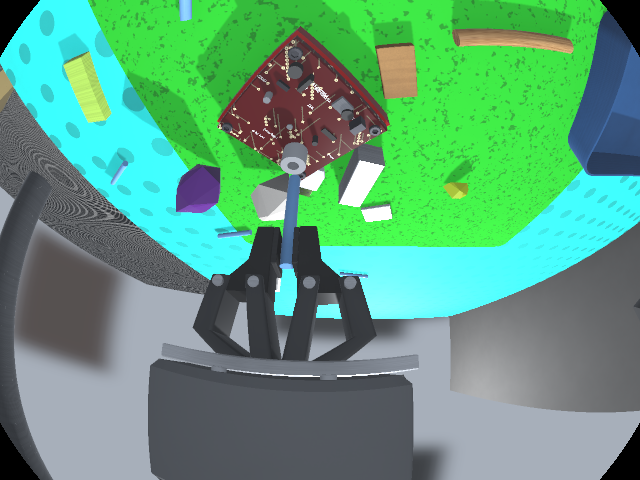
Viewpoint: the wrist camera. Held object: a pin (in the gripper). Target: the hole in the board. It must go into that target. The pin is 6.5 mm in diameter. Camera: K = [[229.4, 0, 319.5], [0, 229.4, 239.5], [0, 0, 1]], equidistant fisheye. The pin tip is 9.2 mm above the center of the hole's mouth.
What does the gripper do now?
Tilt the pin's rear end 2° left and 6° to the far side, pivoting on its tip. Move the pin 2 mm left and 1 mm to the near side. Then guide it straight in.
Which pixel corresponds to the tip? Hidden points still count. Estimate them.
(294, 178)
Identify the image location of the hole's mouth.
(293, 165)
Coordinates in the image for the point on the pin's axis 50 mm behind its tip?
(287, 257)
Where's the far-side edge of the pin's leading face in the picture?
(294, 182)
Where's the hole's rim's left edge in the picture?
(287, 165)
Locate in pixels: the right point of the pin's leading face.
(300, 179)
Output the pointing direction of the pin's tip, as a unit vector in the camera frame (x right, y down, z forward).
[0.00, -0.86, 0.52]
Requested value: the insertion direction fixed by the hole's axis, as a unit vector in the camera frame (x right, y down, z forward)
[0.05, -0.90, 0.43]
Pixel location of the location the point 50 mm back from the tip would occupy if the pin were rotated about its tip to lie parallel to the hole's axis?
(283, 261)
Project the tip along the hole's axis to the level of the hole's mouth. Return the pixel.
(296, 167)
